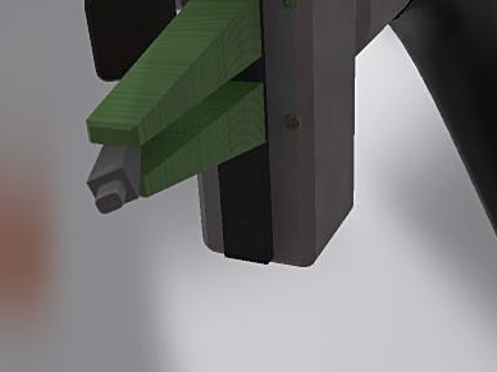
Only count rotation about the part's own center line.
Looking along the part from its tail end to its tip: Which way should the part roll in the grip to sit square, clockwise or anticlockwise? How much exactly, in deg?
Anticlockwise, 19°

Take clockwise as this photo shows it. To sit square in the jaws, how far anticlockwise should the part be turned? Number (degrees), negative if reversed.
-19

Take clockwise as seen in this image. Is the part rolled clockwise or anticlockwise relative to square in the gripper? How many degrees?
Anticlockwise, 19°

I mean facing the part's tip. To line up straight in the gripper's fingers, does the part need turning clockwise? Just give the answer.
Yes
